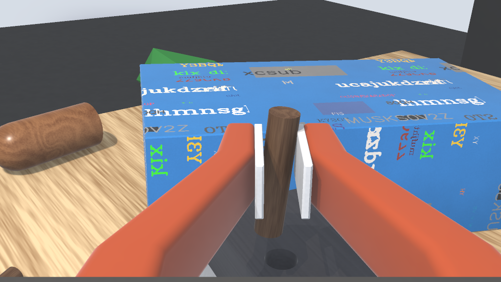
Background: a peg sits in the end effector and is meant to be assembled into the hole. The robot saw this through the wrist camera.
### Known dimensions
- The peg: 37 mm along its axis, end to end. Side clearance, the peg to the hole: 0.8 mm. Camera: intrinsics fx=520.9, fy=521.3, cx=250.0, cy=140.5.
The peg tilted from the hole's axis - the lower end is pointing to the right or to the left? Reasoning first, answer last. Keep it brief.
Lower end at (268, 229)
30 mm back along its center line: (281, 135)
If it were straight, that would be at (274, 135)
The difference has a component of 6.8 px to the right
At about 3.77 px/mm, that's 6.8 / 3.77 = 1.8 mm
Its tail end leans asin(1.8 / 30) = 3° that way, so its lower end points to the left
=> Left
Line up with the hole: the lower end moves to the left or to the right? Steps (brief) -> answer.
Lower end at (268, 229), hole at (281, 258)
Gap along the axis ≈ 10.0 mm
Pushed straight in, it lands at (266, 257)
Its miss has a component of 14.7 px to the left
Scale that way ≈ 3.36 px/mm
Offset = 14.7 / 3.36 = 4.4 mm
=> Right
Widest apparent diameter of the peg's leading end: 29 px
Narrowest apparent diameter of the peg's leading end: 16 px
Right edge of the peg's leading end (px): (282, 231)
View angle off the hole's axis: 53 degrees
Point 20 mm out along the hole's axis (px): (285, 201)
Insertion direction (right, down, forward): [-0.04, 0.91, 0.42]
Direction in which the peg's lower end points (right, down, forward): [-0.10, 0.90, 0.42]
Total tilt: 3 degrees
